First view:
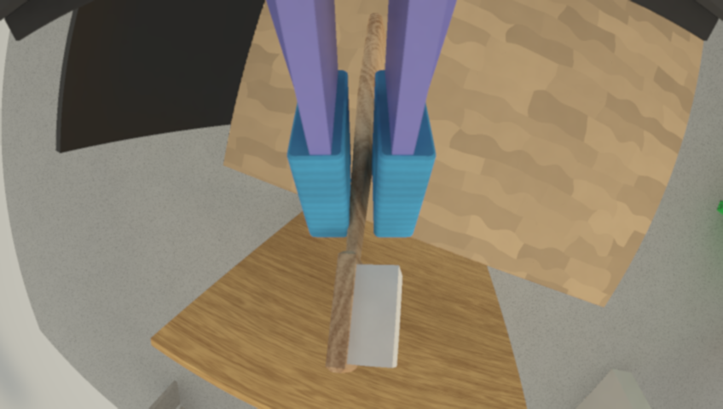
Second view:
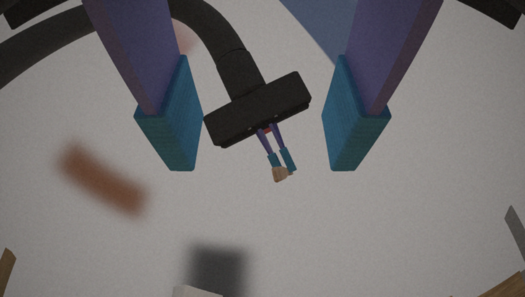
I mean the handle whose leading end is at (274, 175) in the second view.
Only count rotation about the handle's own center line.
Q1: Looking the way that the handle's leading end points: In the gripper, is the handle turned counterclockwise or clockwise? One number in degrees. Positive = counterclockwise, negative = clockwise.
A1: 11
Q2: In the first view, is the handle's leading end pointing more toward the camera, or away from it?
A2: away
